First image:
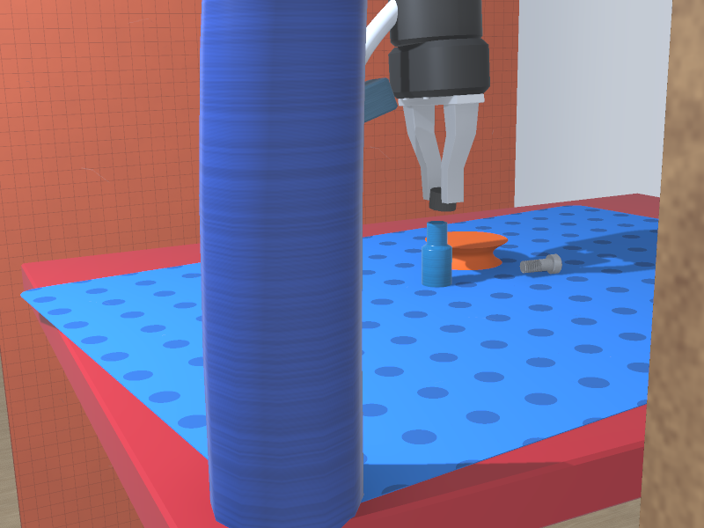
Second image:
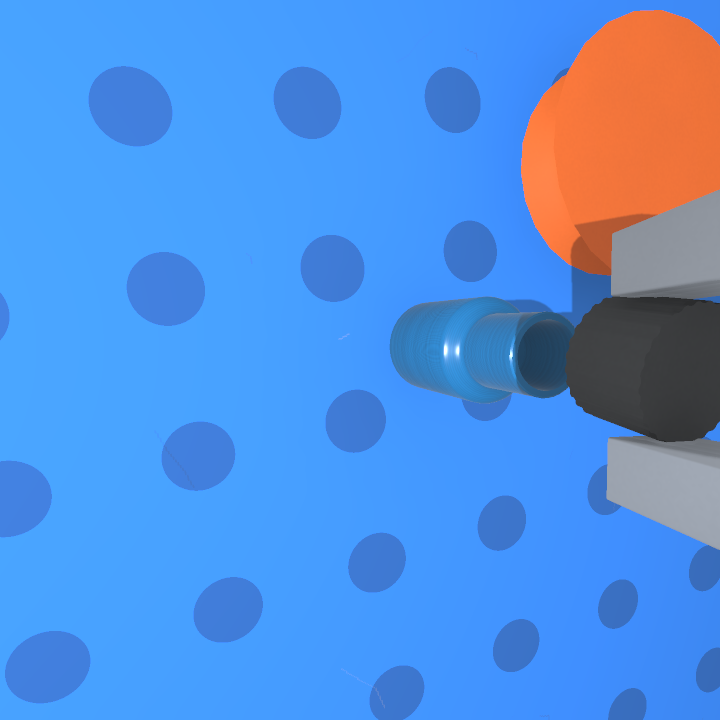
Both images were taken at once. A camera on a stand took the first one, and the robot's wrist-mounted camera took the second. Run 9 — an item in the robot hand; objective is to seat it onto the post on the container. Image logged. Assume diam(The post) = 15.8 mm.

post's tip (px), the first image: (437,222)
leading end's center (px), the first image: (442,208)
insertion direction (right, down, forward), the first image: [0.02, 0.97, 0.24]
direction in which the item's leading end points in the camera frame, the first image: [-0.06, 0.94, 0.33]
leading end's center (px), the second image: (615,357)
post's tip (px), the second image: (547,355)
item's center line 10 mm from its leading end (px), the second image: (670,369)
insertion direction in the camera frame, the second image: [-0.32, -0.08, 0.94]
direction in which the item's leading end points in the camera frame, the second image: [-0.35, -0.20, 0.91]
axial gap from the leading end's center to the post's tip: 10.7 mm
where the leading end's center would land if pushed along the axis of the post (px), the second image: (569,353)
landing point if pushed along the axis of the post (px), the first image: (442,221)

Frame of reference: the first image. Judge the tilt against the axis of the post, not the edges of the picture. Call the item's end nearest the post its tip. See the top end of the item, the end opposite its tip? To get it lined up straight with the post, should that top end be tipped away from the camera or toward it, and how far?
Away from the camera, 5.3 degrees.

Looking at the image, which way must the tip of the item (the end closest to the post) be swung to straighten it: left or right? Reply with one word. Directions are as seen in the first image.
right

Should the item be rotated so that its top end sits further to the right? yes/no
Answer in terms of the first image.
no

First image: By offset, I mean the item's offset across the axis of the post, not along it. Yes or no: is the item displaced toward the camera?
No

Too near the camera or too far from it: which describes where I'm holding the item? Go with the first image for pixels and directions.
Too far from it.

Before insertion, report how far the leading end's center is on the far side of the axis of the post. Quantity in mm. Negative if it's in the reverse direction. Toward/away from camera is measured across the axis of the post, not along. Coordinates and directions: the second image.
4.7

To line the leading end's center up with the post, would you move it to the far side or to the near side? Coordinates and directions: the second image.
near side
